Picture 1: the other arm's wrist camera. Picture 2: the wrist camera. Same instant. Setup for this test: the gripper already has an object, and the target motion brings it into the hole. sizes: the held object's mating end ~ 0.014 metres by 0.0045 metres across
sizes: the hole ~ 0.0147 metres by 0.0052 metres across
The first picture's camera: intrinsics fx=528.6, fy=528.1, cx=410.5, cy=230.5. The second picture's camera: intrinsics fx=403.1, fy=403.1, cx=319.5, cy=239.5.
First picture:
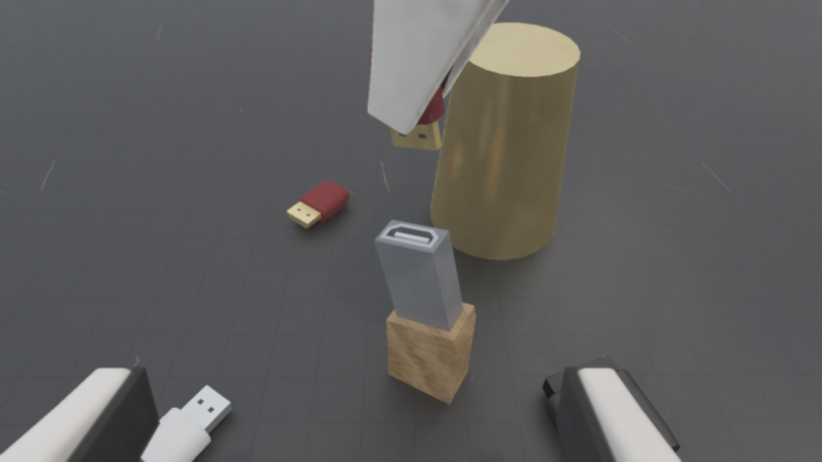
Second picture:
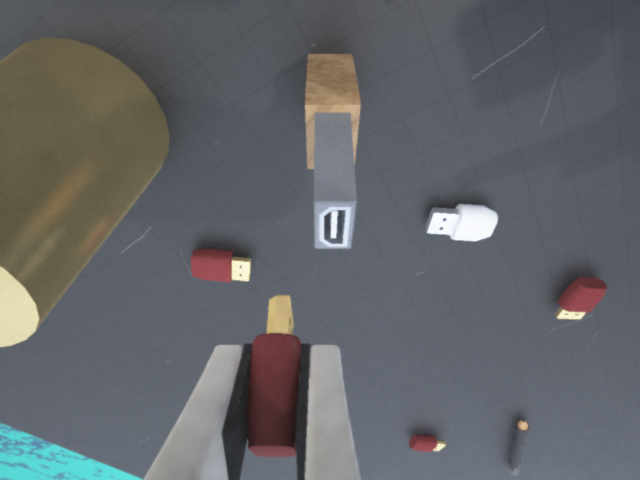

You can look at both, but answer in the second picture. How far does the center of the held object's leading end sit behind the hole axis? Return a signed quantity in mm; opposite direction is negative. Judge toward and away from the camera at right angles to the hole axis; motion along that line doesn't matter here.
-0.4
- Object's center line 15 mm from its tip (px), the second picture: x=277, y=377
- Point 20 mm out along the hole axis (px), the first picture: x=397, y=177
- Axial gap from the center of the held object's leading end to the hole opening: 23.0 mm
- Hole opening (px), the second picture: x=334, y=227
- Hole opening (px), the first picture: x=411, y=234
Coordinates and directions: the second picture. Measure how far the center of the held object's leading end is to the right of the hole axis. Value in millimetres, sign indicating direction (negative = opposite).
-12.2
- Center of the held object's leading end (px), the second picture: x=281, y=308
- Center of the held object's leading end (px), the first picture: x=418, y=144
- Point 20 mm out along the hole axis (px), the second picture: x=336, y=298
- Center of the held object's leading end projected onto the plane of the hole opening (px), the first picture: x=432, y=210
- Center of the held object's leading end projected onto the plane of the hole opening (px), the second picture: x=286, y=226
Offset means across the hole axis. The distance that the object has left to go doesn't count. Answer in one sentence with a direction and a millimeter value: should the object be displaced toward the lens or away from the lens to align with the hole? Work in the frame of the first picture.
It should be displaced 9.5 mm toward the lens.
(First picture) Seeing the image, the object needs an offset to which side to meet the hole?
The left
